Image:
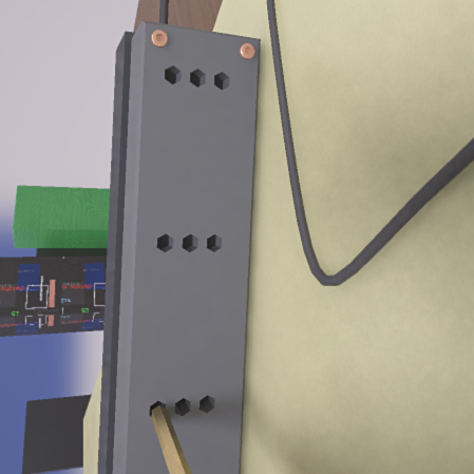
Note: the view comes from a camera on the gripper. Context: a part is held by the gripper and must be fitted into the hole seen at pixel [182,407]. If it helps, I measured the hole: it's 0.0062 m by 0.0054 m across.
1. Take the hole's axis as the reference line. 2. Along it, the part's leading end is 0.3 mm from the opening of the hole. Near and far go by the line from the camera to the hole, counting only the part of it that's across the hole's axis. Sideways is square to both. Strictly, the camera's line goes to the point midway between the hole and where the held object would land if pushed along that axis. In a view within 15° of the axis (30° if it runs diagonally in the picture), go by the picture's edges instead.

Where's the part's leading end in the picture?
(158, 412)
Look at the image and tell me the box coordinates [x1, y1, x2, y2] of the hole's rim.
[174, 398, 190, 416]
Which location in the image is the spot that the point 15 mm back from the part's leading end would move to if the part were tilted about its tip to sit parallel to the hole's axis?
(169, 437)
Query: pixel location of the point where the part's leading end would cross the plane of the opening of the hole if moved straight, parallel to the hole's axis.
(158, 412)
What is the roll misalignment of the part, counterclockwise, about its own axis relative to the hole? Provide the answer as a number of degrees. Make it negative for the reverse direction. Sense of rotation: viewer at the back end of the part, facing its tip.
-3
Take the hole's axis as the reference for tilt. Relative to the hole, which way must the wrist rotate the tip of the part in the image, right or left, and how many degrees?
Left, 2 degrees
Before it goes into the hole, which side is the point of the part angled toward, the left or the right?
It's angled toward the right.
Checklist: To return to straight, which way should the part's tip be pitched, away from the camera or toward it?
The tip should be pitched 4° away from the camera.
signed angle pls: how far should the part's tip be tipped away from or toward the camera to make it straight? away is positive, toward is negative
+4°
